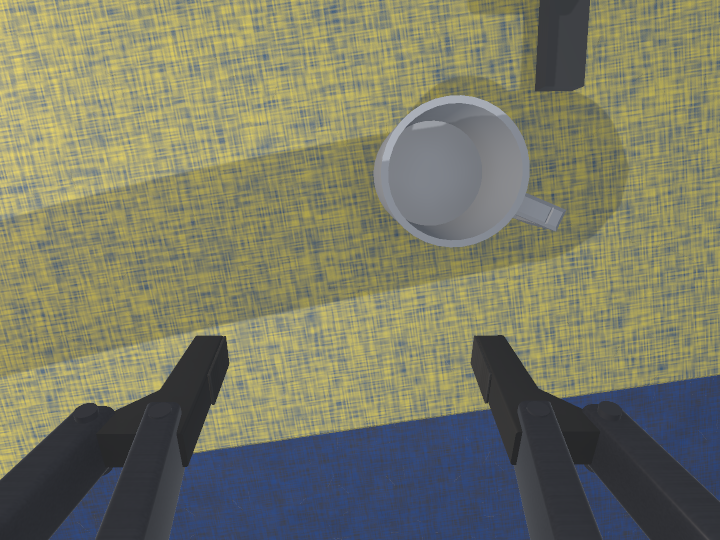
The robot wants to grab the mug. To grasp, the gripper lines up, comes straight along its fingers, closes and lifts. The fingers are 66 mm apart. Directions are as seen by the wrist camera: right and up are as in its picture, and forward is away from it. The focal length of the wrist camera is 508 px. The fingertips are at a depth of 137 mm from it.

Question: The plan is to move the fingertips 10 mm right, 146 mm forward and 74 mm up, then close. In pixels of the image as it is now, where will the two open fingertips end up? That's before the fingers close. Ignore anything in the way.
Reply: (314, 176) and (432, 176)

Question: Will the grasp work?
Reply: Yes
